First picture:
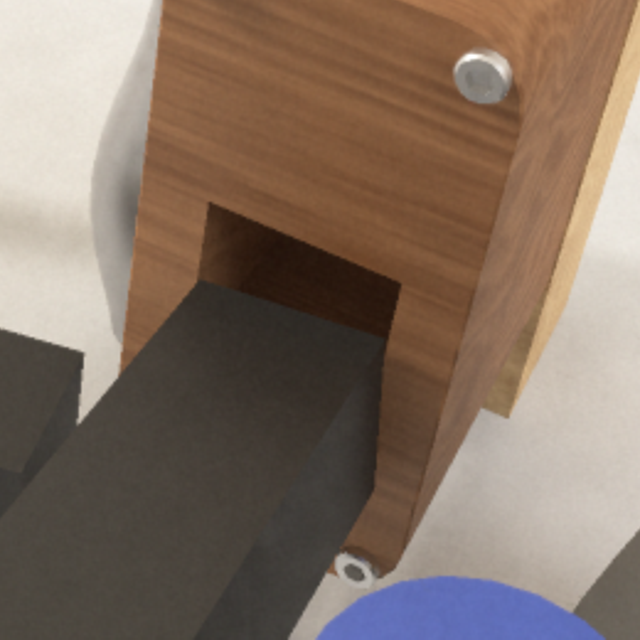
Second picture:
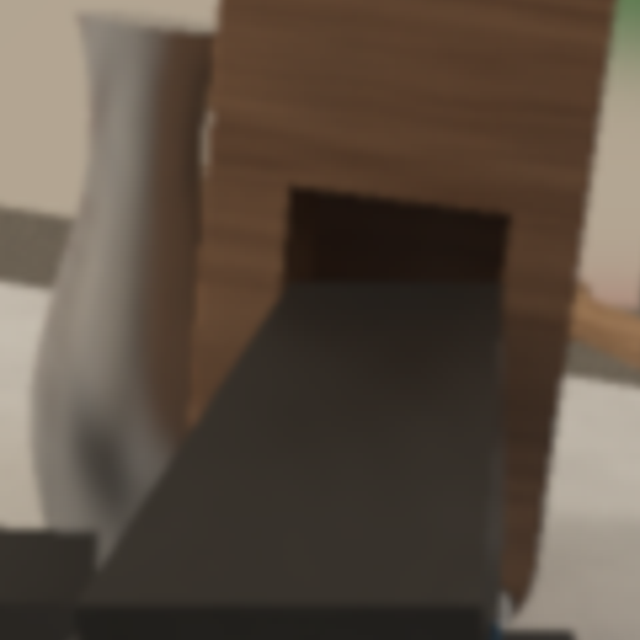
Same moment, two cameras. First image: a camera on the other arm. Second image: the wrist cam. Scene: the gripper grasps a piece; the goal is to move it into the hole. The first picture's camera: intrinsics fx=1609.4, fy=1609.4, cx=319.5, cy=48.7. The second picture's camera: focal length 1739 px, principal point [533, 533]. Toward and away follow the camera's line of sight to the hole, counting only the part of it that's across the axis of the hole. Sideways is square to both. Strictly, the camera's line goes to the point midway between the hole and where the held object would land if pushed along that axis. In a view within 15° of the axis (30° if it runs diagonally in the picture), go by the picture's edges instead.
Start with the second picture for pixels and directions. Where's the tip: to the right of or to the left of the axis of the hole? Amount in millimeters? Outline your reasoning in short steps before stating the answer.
Tip at [398, 386], hole at [389, 308]
Gap along the axis ≈ 1.8 mm
Pushed straight in, it lands at [399, 382]
Its miss has a component of 8.5 px right
Scale that way ≈ 8.0 px/mm
Offset = 8.5 / 8.0 = 1.1 mm
=> right, 1.1 mm
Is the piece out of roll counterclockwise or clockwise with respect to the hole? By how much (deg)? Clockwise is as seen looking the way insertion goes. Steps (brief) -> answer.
Across its tip, its midline runs from [293, 386] to [504, 386]
Matched to the hole, that would run from [293, 373] to [503, 399]
So it's rolled about 7° counterclockwise
=> counterclockwise, 7 deg
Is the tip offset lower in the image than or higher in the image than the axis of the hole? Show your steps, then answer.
Tip at [398, 386], hole at [389, 308]
Gap along the axis ≈ 1.8 mm
Pushed straight in, it lands at [399, 382]
Its miss has a component of 74.0 px toward the bottom of the picture
Scale that way ≈ 7.83 px/mm
Offset = 74.0 / 7.83 = 9.5 mm
=> lower
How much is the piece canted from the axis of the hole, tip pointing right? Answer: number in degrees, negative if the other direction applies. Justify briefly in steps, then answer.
Tip at [398, 386]
50 mm back along its center line: [362, 516]
If it were straight, that would be at [362, 516]
The difference has a component of 0.0 px left
At about 10.22 px/mm, that's 0.0 / 10.22 = 0.0 mm
Its back end leans asin(0.0 / 50) = 0° that way
=> 0
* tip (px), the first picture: [288, 385]
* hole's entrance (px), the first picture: [288, 320]
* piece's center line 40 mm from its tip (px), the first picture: [137, 603]
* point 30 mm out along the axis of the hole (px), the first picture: [178, 470]
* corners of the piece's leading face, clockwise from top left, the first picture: [199, 278], [385, 338], [374, 489], [200, 427]
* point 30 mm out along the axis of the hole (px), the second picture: [368, 368]
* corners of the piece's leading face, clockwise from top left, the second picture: [288, 281], [504, 281], [505, 487], [297, 487]
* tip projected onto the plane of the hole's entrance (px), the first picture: [293, 377]
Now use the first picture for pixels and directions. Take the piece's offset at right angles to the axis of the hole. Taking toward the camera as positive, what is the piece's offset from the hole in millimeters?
-8.1 mm
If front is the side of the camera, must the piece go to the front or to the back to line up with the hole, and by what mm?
To the front, 8.1 mm.
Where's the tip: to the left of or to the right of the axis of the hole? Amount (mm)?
right, 5.0 mm
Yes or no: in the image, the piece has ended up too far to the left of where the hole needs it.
No
